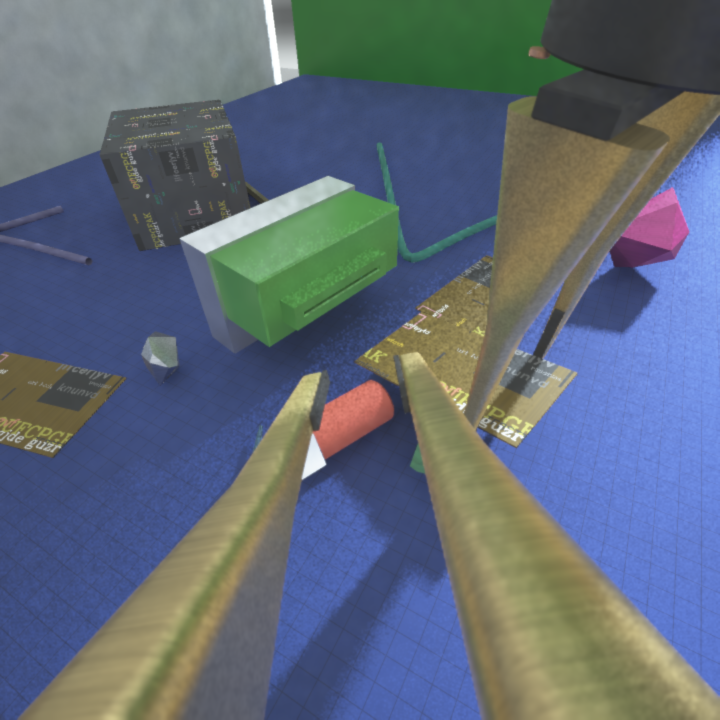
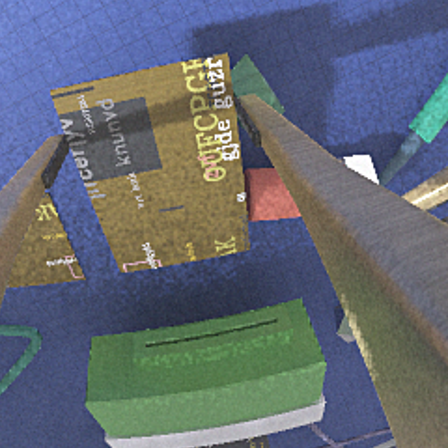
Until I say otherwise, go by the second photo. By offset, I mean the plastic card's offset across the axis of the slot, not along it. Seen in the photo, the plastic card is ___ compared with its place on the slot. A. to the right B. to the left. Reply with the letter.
B

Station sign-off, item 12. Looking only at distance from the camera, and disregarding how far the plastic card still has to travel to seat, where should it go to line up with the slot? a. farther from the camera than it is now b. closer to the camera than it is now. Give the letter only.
b

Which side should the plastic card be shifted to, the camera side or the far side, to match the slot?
The camera side, 19.4 mm.

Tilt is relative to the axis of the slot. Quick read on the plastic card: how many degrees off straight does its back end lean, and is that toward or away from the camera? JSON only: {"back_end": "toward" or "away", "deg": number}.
{"back_end": "toward", "deg": 6}

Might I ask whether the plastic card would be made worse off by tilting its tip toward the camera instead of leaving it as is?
No
